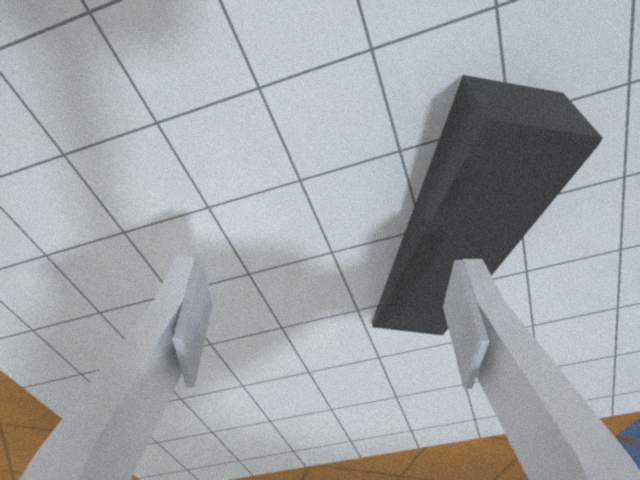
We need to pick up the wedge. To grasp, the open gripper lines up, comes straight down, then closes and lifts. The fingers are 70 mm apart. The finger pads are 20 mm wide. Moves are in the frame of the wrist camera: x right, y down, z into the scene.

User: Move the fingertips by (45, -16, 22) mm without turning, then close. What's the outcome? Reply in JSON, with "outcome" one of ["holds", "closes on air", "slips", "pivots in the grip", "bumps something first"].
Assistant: {"outcome": "holds"}

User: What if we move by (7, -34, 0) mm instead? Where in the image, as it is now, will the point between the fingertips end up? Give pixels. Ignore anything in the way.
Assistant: (353, 167)

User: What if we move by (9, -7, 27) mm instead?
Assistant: (352, 255)

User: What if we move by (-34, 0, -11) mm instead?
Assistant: (201, 286)

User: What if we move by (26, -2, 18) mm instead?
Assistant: (407, 272)
